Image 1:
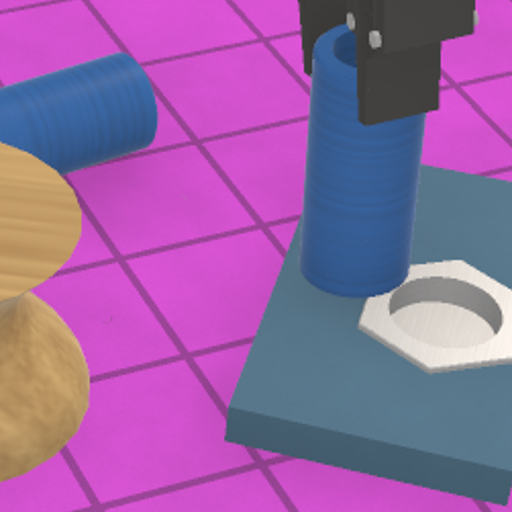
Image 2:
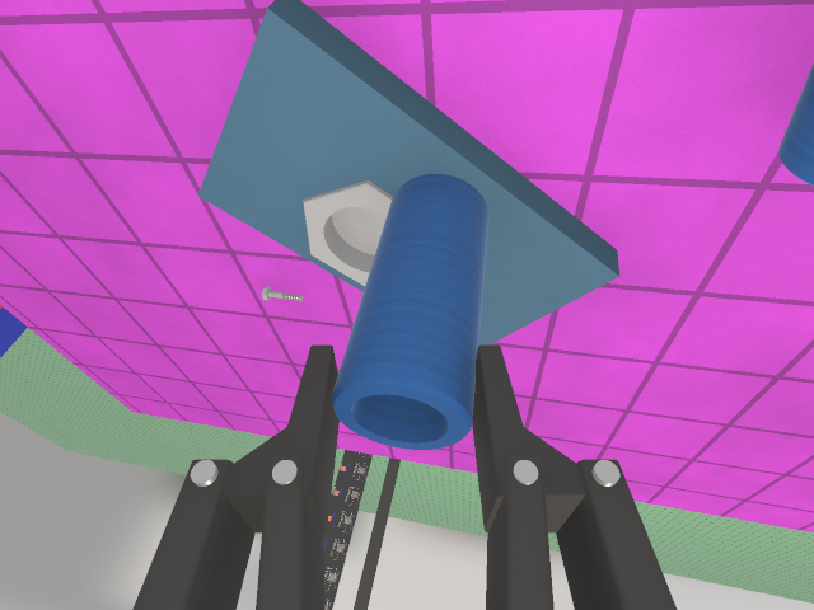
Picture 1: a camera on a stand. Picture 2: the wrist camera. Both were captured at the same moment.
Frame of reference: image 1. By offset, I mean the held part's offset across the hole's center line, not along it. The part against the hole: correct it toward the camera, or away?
toward the camera
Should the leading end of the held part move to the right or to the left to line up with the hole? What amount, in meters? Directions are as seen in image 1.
0.0298 m right
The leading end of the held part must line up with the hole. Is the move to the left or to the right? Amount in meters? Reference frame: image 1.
0.0298 m right
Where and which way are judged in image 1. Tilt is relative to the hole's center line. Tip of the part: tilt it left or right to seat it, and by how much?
Left by 3°
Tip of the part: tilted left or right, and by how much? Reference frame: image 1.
Right by 3°
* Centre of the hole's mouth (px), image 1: (445, 311)
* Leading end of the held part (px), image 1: (354, 265)
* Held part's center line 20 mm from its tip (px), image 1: (358, 211)
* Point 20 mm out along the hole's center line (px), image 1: (455, 259)
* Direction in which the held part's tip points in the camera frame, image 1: [0.04, 0.76, 0.64]
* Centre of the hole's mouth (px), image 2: (366, 242)
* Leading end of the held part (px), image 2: (438, 216)
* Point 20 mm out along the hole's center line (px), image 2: (352, 281)
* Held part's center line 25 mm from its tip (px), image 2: (428, 267)
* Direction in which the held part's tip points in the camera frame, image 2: [0.17, -0.75, 0.64]
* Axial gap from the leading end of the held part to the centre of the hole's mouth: 0.0011 m
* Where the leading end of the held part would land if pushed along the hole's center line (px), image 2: (439, 214)
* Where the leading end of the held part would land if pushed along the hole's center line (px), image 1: (353, 268)
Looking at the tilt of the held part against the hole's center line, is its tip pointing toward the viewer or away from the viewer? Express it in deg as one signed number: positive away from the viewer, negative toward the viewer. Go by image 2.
3
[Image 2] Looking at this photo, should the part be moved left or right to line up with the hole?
It should be moved left.
